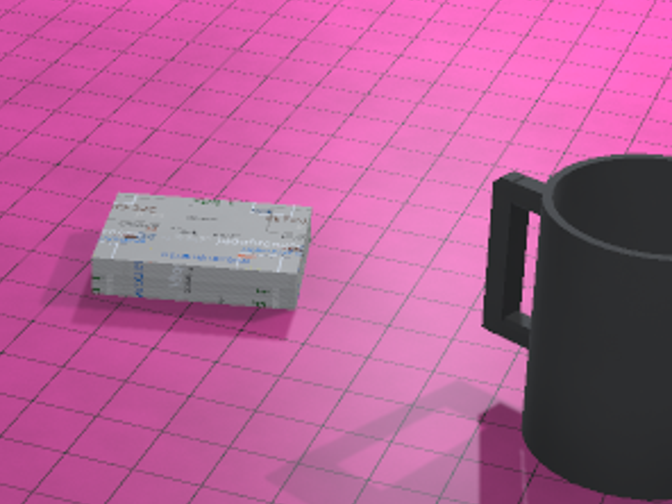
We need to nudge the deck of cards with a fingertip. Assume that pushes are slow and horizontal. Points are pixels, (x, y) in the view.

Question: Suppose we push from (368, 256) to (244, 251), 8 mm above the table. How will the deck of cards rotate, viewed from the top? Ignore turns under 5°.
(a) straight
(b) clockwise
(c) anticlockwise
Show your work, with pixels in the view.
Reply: In the view, it goes mostly left.
The center of mass is at (204, 249).
The push's line passes through the center of mass.
Pushing left, through the center of mass, slides it with almost no turn.
Answer: a
